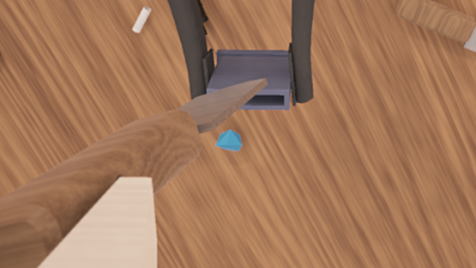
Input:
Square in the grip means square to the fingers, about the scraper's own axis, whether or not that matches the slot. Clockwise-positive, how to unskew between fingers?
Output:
+18°
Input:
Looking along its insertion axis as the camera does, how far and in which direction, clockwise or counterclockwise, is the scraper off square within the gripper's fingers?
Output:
It's 18° counterclockwise off square in the fingers.
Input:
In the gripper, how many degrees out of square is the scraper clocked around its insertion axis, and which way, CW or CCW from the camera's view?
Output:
18° CCW
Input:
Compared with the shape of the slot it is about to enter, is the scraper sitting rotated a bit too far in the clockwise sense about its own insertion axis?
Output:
No
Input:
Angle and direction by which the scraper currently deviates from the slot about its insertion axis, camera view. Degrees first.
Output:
19° counterclockwise
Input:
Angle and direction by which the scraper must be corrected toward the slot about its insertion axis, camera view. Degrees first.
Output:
19° clockwise
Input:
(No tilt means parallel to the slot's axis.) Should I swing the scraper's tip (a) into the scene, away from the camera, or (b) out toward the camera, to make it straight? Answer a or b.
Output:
b
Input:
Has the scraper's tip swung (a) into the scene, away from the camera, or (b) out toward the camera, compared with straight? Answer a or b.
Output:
a
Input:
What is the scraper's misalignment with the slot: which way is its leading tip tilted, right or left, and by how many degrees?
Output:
Right, 14 degrees
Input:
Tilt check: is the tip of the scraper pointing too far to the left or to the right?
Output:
right
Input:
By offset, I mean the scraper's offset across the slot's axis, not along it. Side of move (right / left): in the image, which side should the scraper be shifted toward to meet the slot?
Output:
Right
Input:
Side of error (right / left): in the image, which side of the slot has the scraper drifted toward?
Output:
Left
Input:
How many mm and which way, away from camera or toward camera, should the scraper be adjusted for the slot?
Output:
16 mm away from the camera.
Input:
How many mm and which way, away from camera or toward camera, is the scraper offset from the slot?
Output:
16 mm toward the camera.
